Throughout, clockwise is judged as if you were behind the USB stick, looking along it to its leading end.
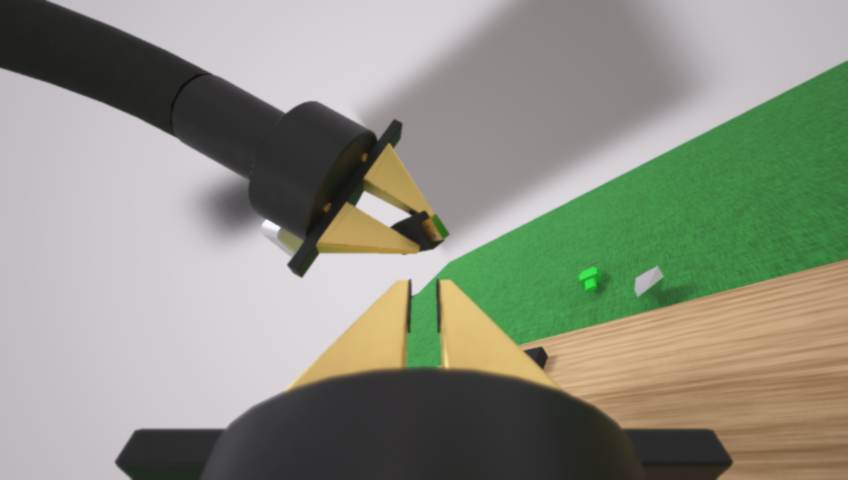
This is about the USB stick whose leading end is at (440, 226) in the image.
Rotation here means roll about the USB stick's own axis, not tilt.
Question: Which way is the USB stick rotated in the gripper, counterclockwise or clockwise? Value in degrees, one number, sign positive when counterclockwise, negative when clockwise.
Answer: 19.6
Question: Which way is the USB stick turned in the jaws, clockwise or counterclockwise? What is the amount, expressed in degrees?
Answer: 19.6 deg counterclockwise
